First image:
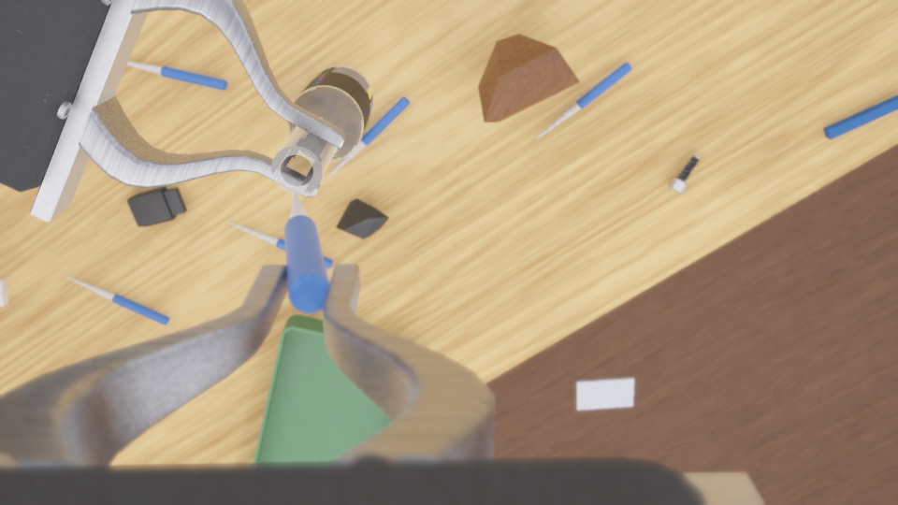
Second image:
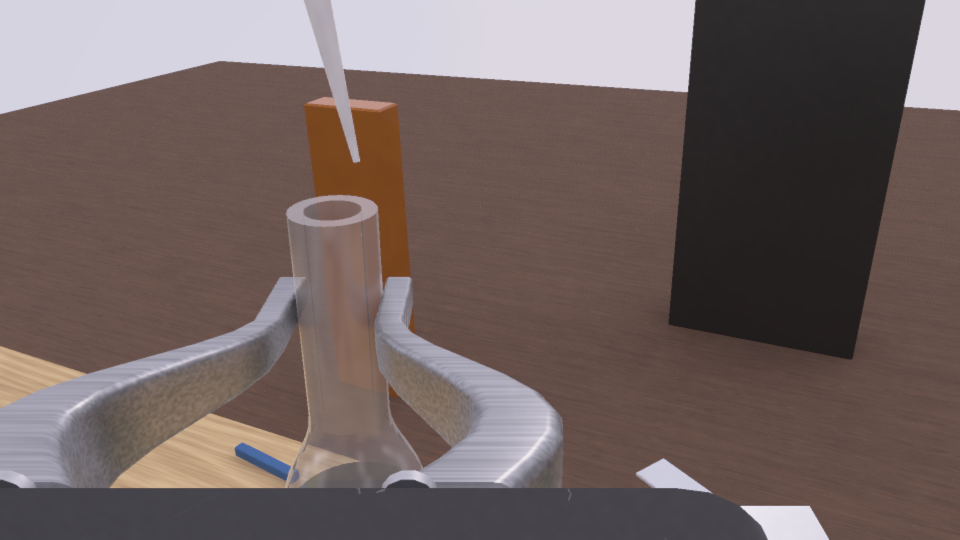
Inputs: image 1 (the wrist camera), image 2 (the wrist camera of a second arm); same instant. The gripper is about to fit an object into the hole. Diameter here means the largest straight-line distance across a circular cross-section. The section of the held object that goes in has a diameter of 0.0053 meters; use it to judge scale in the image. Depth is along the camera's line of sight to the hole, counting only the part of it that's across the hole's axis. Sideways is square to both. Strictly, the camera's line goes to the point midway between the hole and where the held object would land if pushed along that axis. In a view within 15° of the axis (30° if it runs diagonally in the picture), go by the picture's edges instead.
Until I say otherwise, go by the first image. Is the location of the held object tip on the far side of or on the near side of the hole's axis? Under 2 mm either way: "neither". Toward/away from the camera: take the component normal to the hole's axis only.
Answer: far side
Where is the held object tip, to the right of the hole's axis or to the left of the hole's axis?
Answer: right
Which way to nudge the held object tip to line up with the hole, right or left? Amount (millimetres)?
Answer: left, 2.9 mm
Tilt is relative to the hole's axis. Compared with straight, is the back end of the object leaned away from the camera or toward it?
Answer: Toward the camera
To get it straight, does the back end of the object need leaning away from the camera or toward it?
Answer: Away from the camera
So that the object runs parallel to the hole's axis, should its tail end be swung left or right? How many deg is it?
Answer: left, 7°
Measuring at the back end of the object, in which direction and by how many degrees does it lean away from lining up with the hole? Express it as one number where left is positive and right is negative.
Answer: -7°
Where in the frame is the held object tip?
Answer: (295, 194)
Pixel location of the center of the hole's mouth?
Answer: (296, 170)
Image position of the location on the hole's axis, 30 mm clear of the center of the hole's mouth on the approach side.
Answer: (275, 206)
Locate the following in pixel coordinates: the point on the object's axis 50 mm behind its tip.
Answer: (302, 245)
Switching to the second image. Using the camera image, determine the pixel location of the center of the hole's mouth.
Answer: (332, 210)
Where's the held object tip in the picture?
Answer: (356, 161)
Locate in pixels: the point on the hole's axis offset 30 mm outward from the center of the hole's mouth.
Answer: (315, 7)
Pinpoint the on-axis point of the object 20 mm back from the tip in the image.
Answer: (324, 29)
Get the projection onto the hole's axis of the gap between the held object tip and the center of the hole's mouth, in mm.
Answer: 7.0 mm
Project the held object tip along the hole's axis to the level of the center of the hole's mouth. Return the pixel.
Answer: (359, 204)
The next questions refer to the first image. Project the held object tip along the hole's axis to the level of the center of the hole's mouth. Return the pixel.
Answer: (299, 187)
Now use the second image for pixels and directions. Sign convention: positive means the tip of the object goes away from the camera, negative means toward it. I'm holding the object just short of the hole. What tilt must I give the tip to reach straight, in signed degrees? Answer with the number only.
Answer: 10
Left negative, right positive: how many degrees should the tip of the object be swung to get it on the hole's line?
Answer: -9°
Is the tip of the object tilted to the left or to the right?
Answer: The tip is tilted to the right.
